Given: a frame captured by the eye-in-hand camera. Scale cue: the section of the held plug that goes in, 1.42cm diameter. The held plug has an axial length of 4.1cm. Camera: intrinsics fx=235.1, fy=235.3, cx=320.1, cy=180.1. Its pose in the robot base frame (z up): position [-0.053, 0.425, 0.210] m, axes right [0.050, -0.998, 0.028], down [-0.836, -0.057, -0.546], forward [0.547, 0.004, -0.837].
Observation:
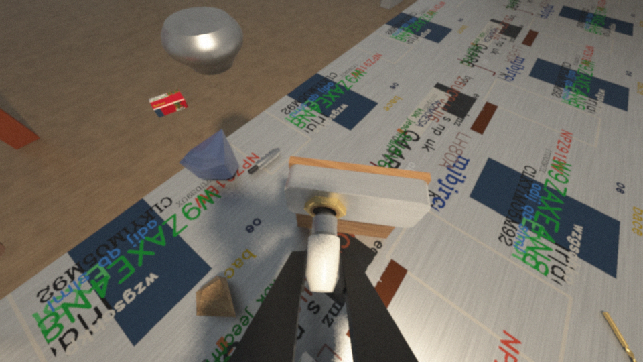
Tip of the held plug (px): [325, 215]
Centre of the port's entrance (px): [324, 212]
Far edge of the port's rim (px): [324, 217]
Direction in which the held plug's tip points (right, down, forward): [0.06, -0.87, 0.49]
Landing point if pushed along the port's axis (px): [325, 211]

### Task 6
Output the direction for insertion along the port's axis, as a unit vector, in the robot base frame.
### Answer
[1.00, -0.08, 0.00]

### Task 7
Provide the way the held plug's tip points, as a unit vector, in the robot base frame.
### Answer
[1.00, -0.01, 0.06]

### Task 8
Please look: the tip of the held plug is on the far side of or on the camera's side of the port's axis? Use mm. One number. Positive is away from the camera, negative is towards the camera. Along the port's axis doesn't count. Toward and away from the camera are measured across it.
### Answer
-1.5

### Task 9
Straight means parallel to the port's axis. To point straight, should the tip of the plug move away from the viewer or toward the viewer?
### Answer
away

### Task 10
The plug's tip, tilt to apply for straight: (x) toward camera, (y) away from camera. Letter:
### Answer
y

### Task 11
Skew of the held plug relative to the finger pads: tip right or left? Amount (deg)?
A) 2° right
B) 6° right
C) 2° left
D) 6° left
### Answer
A

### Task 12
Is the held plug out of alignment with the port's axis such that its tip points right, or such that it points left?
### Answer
Left

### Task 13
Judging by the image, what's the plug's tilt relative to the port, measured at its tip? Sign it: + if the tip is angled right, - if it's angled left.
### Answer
-4°
